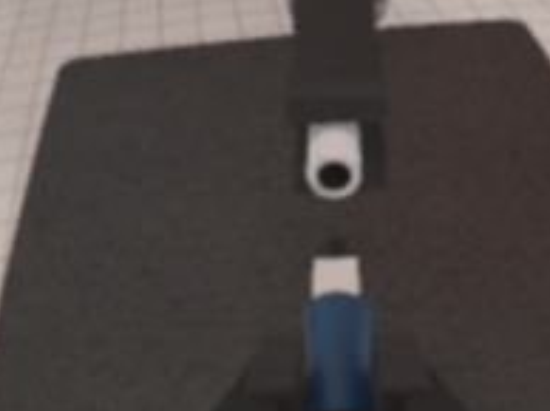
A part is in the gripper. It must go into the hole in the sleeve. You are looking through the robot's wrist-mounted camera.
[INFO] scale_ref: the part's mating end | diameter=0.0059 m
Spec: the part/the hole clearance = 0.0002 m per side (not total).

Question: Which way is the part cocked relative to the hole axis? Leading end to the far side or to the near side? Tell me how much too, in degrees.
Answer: 0°

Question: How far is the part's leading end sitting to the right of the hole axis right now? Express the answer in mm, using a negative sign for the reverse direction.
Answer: 0

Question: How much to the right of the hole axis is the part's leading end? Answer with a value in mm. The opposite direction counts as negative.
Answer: 0

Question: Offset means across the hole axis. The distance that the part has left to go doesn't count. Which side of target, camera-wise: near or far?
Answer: Far.

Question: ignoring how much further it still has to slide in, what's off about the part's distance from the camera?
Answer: it's too far
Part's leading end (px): (336, 251)
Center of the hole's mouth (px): (334, 176)
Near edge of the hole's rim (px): (334, 160)
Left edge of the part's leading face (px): (319, 251)
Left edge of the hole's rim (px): (316, 176)
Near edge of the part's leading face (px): (336, 237)
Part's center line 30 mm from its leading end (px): (338, 378)
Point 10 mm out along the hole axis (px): (334, 208)
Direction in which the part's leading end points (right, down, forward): [-0.02, -0.56, 0.83]
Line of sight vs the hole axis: 32°
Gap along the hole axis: 10 mm
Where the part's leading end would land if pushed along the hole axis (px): (336, 217)
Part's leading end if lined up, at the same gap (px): (334, 209)
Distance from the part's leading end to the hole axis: 9 mm
